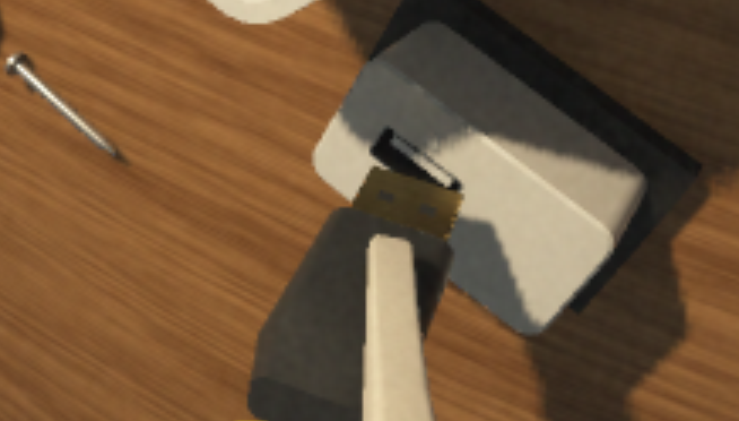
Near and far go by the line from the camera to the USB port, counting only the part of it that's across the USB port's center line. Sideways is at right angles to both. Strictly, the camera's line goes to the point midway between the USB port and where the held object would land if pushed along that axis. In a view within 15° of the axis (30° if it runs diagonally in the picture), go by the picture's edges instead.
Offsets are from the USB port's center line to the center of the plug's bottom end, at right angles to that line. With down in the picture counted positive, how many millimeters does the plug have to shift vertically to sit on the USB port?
-2 mm
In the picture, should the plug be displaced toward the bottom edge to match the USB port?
No
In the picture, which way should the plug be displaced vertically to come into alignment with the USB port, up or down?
Up
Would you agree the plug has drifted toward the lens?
Yes
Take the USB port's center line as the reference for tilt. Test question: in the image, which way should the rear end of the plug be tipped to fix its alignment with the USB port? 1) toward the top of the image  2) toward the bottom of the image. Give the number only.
1
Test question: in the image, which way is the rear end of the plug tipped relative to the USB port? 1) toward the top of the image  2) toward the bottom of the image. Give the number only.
2
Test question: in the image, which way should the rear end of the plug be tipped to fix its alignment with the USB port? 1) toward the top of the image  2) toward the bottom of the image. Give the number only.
1
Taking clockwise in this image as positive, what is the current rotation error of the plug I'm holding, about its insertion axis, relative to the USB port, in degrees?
-15°
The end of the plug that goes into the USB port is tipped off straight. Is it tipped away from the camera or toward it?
away
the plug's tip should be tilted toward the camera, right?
yes
